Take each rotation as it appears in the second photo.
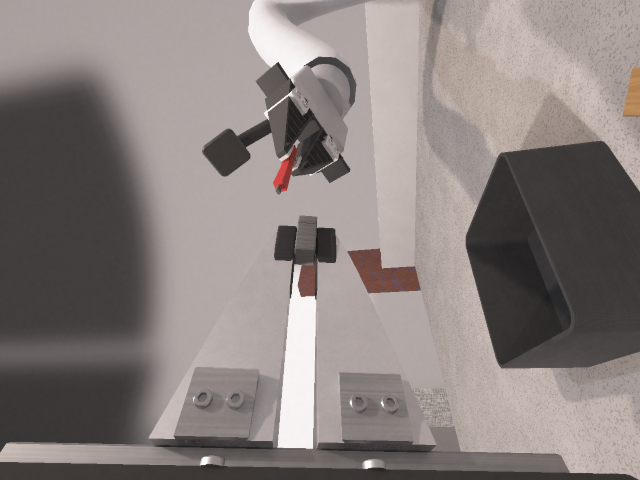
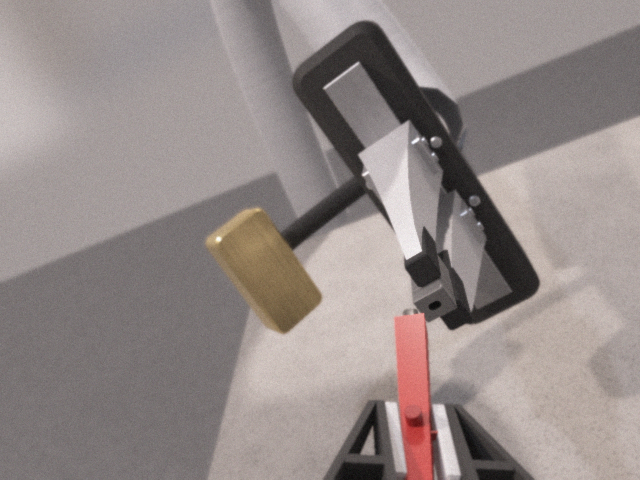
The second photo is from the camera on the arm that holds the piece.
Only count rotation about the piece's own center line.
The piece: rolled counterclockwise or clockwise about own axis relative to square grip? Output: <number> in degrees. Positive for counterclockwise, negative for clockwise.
17
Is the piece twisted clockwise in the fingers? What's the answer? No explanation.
no
